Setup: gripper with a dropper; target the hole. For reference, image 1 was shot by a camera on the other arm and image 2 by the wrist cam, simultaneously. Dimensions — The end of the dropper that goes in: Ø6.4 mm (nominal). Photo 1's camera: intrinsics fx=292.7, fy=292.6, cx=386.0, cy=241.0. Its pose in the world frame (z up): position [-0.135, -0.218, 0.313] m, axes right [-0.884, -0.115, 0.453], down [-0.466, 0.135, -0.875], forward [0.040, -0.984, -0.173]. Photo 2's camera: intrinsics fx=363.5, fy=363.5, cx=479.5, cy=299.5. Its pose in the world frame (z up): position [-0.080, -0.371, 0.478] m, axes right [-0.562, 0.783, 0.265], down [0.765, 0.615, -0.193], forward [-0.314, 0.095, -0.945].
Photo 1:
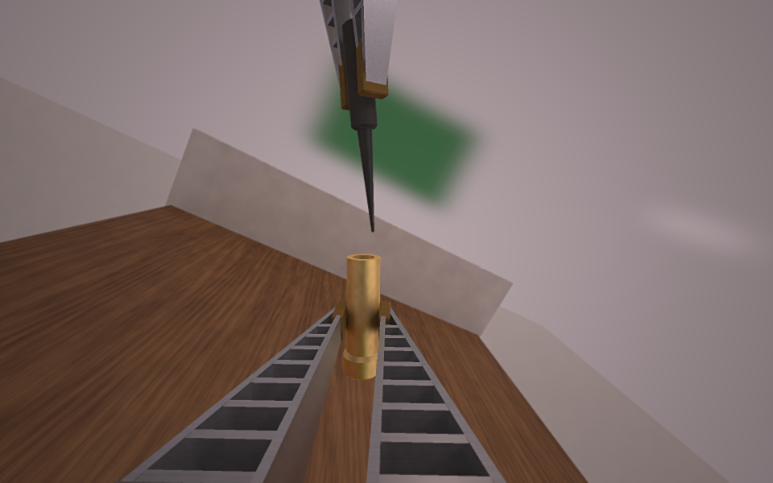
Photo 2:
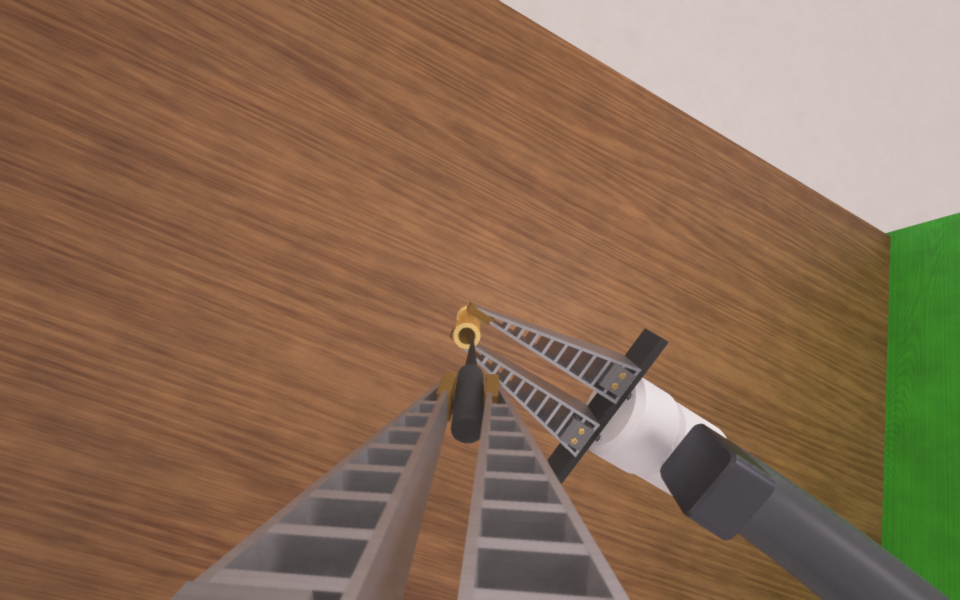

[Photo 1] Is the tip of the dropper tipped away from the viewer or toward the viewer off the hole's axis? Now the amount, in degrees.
Away, 3 degrees
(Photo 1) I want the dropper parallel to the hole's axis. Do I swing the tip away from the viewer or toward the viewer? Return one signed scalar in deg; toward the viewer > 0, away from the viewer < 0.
3
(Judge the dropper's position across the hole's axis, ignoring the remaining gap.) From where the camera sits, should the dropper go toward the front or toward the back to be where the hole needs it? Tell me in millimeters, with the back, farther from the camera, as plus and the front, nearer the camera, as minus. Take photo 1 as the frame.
+2 mm
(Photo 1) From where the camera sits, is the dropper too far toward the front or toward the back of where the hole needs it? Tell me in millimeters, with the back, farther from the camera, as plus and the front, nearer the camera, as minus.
-2 mm
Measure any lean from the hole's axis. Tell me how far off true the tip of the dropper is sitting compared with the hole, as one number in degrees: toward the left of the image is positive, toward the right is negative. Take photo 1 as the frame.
-6°
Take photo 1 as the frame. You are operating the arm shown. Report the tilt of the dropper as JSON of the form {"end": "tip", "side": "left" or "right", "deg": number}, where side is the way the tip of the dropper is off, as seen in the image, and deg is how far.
{"end": "tip", "side": "right", "deg": 6}
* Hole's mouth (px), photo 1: (363, 257)
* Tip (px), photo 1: (372, 231)
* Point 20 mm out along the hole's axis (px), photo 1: (364, 212)
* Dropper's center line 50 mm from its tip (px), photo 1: (362, 109)
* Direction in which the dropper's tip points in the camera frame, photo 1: [0.07, 0.98, 0.20]
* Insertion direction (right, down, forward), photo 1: [-0.02, 0.99, 0.14]
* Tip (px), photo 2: (472, 337)
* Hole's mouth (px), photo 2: (466, 336)
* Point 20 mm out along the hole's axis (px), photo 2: (465, 346)
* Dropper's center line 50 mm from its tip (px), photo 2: (470, 383)
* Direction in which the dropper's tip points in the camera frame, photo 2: [0.00, -0.27, 0.96]
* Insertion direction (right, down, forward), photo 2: [0.01, -0.16, 0.99]
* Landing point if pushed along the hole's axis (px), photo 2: (473, 331)
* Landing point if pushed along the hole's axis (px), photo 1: (372, 257)
